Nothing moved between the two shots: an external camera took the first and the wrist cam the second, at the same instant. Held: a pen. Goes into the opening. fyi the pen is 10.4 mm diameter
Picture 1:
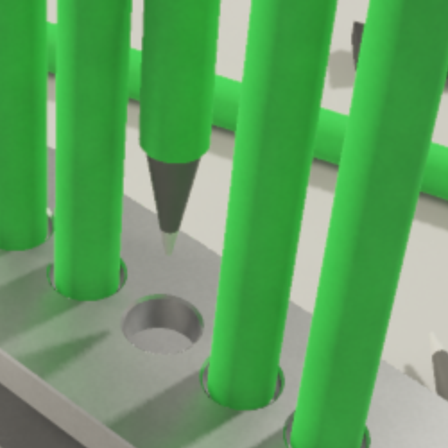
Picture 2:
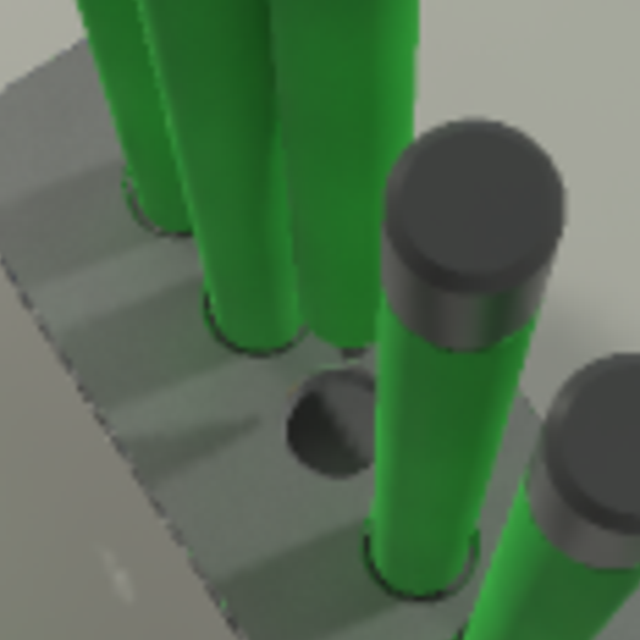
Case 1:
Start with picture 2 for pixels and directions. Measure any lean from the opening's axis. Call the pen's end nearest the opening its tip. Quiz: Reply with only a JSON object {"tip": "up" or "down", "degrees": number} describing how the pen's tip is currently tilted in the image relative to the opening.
{"tip": "down", "degrees": 3}

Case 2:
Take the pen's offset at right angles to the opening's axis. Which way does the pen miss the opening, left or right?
right

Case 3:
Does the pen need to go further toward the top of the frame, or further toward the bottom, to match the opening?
Further toward the bottom
